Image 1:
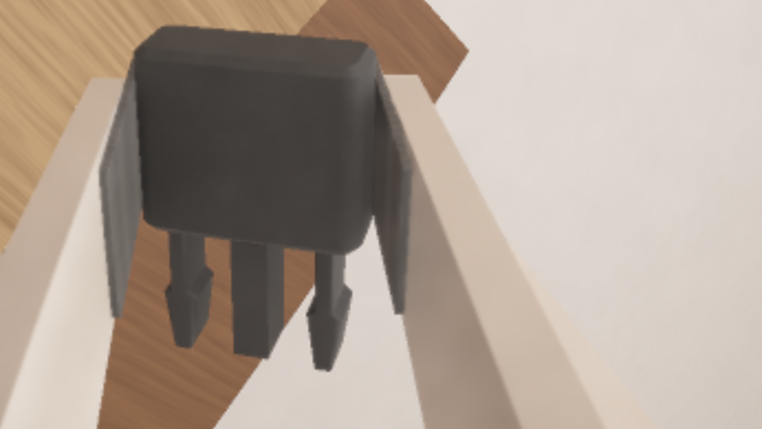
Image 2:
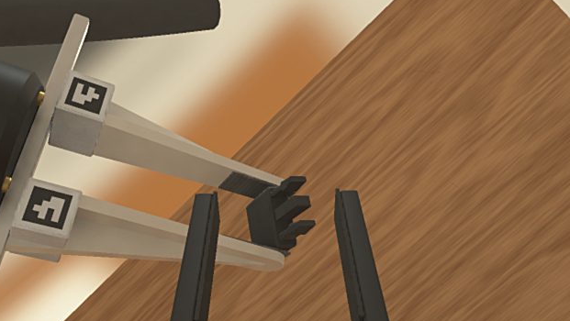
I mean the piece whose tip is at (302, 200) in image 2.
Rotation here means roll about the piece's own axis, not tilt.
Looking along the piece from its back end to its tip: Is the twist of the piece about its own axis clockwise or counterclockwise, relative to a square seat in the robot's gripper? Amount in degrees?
17° clockwise

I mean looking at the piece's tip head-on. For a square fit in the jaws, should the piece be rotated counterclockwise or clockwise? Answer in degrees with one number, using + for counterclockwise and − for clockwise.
-17
